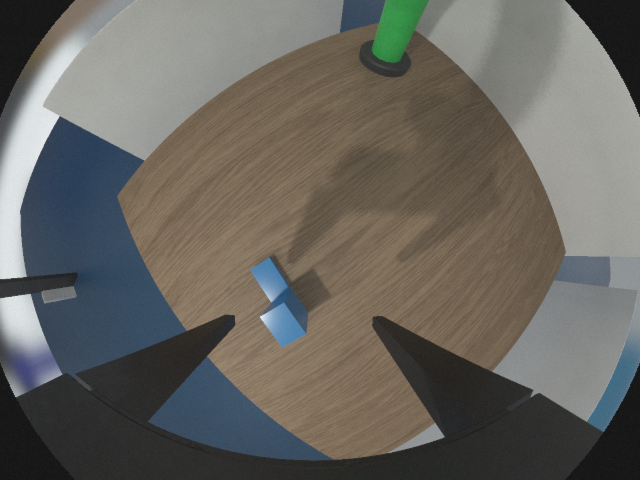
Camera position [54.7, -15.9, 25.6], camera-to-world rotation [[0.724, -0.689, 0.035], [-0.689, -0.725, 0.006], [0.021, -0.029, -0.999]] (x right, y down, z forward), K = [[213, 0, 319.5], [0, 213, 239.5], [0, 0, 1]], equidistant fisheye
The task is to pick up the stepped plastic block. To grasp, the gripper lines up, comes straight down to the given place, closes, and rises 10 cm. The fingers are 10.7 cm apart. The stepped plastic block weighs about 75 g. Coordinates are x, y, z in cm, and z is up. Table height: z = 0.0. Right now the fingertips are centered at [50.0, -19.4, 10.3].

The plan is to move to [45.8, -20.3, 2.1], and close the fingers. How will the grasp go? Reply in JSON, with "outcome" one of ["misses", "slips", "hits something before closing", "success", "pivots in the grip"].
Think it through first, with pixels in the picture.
Open fingertips: [242, 323] and [332, 326]
Their height above the table: 2.1 cm
Way in: clear.
The fingers overlap it by 4.4 cm from their tips.
They meet a corner or a slope.
That's too steep for friction to hold.
Answer: {"outcome": "slips"}

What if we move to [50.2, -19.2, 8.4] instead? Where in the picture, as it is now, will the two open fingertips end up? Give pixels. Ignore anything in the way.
[242, 309] and [366, 310]

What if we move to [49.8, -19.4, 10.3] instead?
[233, 321] and [370, 322]

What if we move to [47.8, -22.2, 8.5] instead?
[249, 349] and [368, 350]

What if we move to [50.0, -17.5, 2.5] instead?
[247, 285] and [343, 286]
